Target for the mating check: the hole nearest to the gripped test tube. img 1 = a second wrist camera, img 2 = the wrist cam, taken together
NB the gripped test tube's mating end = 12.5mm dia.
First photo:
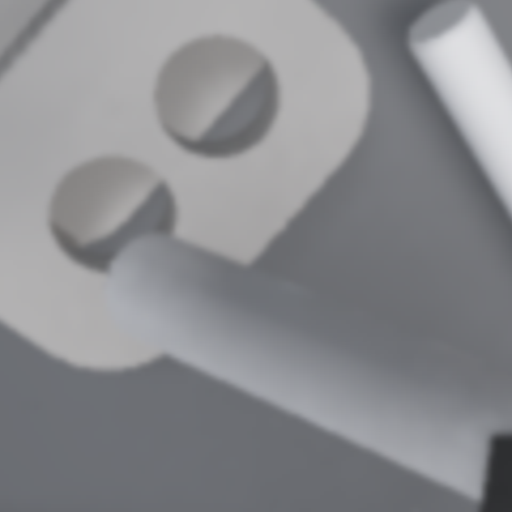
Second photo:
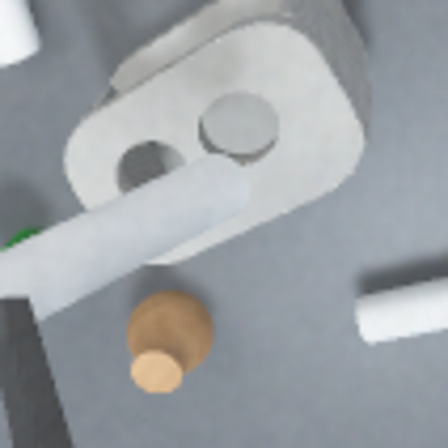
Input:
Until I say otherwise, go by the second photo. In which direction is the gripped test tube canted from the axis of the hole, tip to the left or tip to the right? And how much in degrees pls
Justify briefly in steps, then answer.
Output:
Tip at x=221, y=185
50 mm back along its center line: x=44, y=274
If it were straight, that would be at x=176, y=316
The difference has a component of 141.1 px to the left
At about 6.58 px/mm, that's 141.1 / 6.58 = 21.4 mm
Its tail end leans asin(21.4 / 50) = 25° that way, so its tip points to the right
=> 25° right
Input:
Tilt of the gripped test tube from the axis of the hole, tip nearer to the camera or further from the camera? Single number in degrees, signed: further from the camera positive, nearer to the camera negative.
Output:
-3
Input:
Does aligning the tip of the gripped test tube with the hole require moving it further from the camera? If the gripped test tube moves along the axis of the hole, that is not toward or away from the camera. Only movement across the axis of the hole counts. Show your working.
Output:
The second photo: tip at x=221, y=185, hole at x=238, y=129
The first photo: tip at x=147, y=283, hole at x=113, y=215
Let g be the gap along the axis, d the offset away from the second photo's camera, and s the offset to the right in the second photo
s ≈ 0.3 mm
In the second photo it looks 10.3 mm out along the axis: 0.35 g + 0.94 d = 10.3
In the first photo it looks 8.4 mm out along the axis: 0.38 g - 0.88 d - 0.29 s = 8.4
Solving: g = 25.6 mm, d = 1.4 mm
=> No
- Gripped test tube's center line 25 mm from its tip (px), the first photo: x=288, y=345
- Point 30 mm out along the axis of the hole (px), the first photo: x=159, y=310
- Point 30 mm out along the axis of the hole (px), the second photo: x=218, y=187
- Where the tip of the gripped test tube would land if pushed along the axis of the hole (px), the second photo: x=237, y=136
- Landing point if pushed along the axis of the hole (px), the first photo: x=109, y=205
